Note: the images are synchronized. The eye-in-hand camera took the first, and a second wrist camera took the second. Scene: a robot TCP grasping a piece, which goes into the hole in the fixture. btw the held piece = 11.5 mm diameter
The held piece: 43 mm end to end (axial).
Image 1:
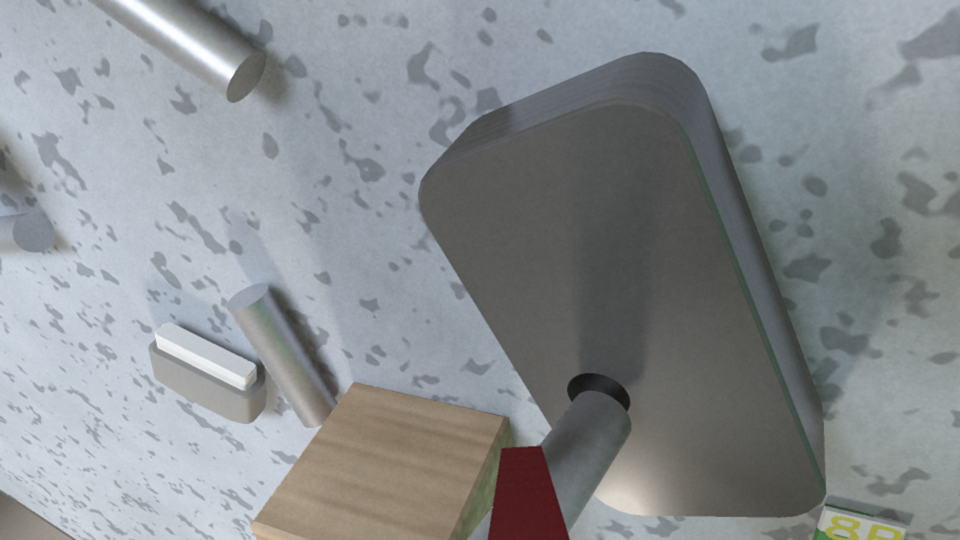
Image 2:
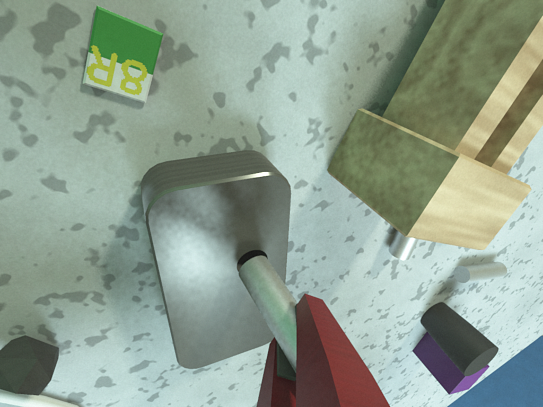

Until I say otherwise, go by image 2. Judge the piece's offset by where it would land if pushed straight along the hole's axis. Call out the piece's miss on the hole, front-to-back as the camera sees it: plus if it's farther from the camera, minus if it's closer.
-1.7 mm

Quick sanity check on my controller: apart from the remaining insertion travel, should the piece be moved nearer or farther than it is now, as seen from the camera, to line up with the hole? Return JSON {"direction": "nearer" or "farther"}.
{"direction": "farther"}

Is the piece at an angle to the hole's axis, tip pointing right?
no

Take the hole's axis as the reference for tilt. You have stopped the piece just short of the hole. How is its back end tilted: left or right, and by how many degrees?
Right, 4°

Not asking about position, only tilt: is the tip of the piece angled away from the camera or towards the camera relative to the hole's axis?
towards
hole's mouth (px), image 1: (598, 396)
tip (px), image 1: (601, 417)
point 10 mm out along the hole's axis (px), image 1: (584, 437)
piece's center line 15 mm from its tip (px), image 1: (563, 472)
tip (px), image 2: (253, 267)
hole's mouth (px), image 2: (252, 262)
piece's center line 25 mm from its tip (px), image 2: (292, 328)
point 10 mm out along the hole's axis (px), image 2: (262, 282)
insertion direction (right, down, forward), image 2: [-0.38, -0.50, 0.78]
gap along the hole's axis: 0.0038 m
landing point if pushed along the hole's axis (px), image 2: (249, 260)
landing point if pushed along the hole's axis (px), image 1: (606, 401)

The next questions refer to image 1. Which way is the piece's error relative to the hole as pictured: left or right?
Right

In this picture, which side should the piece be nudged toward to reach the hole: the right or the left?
It should be nudged toward the left.
